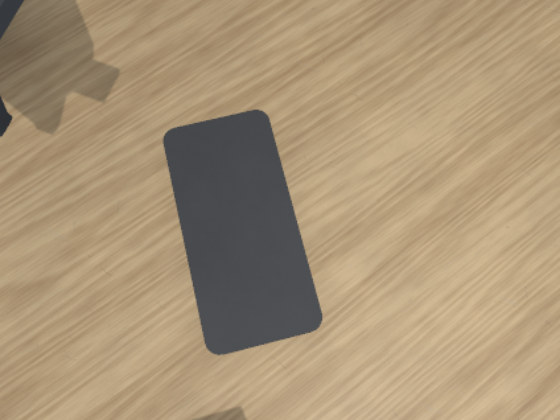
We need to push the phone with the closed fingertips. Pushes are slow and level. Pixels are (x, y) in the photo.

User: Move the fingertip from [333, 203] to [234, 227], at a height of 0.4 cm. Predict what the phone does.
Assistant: It slides along with almost no turn.
